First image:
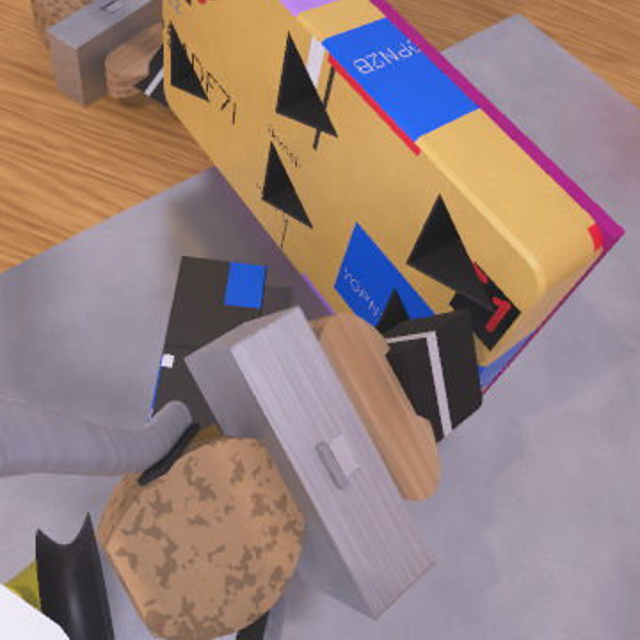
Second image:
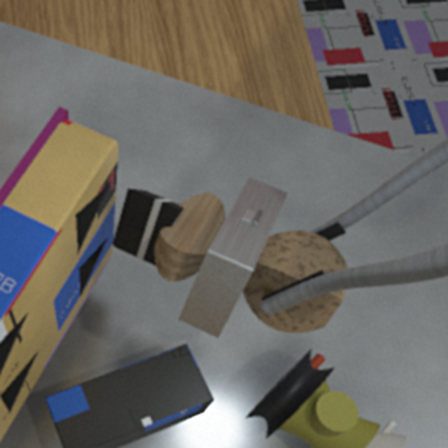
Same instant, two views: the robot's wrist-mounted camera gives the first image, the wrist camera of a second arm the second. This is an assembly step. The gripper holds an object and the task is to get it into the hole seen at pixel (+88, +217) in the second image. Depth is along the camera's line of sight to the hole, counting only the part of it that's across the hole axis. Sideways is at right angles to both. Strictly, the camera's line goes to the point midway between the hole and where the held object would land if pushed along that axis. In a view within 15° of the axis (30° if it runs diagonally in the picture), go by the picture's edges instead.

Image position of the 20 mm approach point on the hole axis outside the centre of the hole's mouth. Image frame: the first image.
[384, 294]
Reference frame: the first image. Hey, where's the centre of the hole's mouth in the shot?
[445, 257]
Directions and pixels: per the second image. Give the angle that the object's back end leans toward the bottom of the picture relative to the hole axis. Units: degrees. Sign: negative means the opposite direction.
-1
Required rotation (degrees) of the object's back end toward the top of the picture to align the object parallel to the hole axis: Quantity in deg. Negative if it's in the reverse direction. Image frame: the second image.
-1
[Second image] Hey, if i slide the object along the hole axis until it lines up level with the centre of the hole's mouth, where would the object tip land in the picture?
[108, 199]
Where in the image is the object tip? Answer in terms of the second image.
[127, 207]
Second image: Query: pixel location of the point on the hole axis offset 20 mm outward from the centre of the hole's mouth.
[134, 239]
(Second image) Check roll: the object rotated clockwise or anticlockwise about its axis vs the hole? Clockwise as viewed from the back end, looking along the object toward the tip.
clockwise
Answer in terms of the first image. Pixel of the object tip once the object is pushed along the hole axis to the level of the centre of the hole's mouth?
[476, 326]
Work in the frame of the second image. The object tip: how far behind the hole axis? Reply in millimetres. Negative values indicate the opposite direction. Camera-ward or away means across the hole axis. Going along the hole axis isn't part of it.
16.6
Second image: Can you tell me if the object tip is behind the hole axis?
yes
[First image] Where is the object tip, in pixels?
[451, 343]
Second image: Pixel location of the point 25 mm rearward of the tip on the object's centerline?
[184, 232]
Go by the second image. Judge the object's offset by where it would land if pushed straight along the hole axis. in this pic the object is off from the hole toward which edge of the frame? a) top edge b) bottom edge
a
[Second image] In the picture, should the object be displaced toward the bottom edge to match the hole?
Yes
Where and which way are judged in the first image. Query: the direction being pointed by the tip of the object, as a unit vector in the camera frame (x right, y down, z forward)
[0.75, -0.41, 0.52]
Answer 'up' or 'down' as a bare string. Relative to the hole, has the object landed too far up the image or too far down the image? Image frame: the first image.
down
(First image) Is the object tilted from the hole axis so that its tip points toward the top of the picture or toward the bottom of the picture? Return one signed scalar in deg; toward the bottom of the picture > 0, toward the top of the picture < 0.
-1
